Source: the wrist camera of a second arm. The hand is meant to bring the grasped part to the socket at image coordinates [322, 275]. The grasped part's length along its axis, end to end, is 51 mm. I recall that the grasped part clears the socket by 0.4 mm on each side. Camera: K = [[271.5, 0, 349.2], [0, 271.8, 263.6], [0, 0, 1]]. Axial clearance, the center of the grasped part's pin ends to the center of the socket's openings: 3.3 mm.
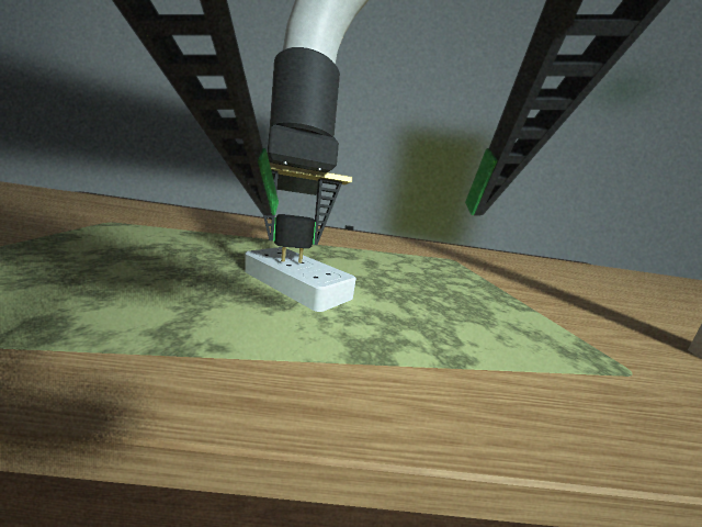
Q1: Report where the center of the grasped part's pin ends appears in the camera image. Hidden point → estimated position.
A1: (291, 262)
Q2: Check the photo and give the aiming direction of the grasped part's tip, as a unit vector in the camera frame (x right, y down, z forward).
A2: [-0.15, 0.95, 0.27]
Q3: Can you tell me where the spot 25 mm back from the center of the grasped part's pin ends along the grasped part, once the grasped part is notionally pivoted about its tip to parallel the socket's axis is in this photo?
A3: (293, 240)
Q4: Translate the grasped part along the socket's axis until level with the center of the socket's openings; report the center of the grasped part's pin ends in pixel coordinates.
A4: (291, 264)
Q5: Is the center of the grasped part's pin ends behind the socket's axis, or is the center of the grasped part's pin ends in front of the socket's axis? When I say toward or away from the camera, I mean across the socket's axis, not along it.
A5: Behind
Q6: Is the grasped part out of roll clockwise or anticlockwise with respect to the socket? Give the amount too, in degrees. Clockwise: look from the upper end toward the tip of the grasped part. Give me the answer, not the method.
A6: 34° clockwise
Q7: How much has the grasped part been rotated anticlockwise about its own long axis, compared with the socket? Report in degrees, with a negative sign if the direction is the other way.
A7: -34
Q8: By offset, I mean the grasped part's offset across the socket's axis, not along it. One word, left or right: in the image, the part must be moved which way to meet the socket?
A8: right
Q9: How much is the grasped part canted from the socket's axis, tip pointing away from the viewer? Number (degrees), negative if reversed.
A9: -2
